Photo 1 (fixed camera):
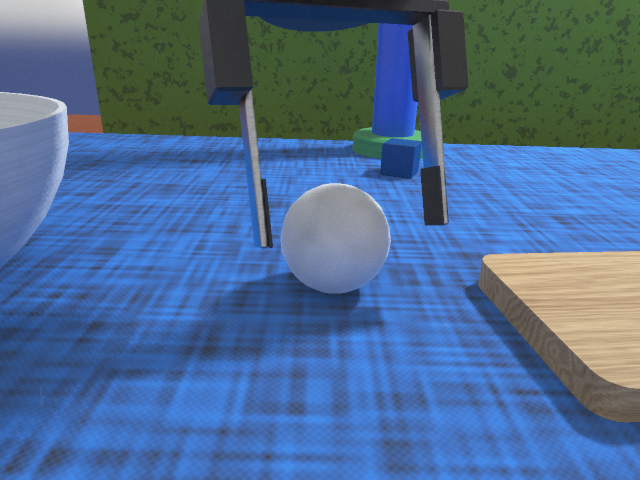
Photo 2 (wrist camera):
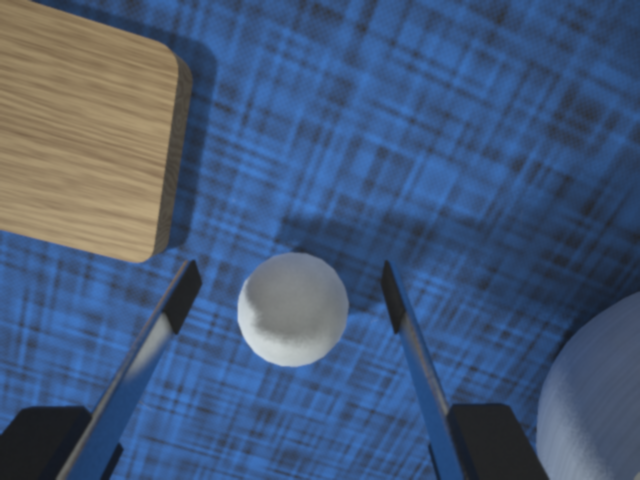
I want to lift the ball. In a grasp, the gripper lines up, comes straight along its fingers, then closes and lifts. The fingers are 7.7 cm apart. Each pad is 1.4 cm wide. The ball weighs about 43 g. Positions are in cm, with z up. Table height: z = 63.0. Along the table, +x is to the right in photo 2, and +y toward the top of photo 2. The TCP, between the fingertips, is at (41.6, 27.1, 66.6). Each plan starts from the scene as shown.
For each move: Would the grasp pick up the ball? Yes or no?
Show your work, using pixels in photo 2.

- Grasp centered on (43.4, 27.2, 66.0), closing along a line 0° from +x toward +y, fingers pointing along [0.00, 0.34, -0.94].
Open fingertips: (245, 265) and (419, 266)
Their height above the table: 3.0 cm
Way in: clear.
The fingers overlap it by 2.4 cm from their tips.
They only catch its edge, so the first finger pushes it aside.
Answer: No

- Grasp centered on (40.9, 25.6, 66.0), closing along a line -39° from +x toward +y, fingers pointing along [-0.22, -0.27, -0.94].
Open fingertips: (207, 247) and (342, 343)
Their height above the table: 3.0 cm
Way in: clear.
The fingers overlap it by 2.2 cm from their tips.
Width at the pads: 4.9 cm
Once gripped, the pads press on it about 10° from head-on.
Weight: about 43 g
Center of mass: (294, 306)
The pads can hold that.
Answer: Yes
